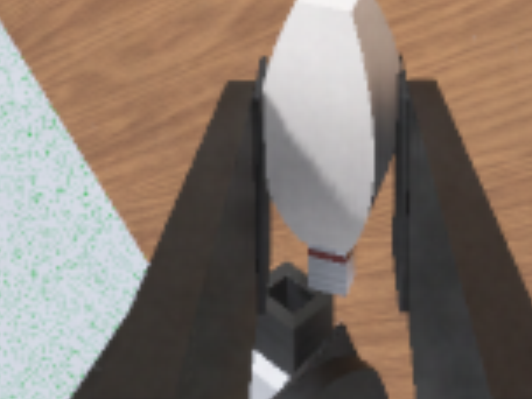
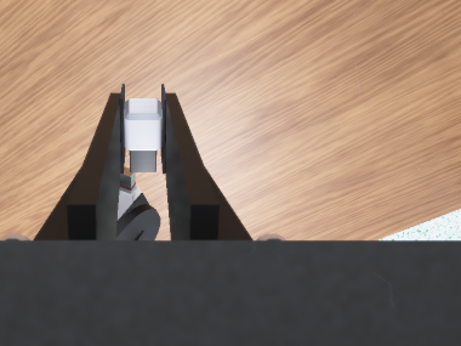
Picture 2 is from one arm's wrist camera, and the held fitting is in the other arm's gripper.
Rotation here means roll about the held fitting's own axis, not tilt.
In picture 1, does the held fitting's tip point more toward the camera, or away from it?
away
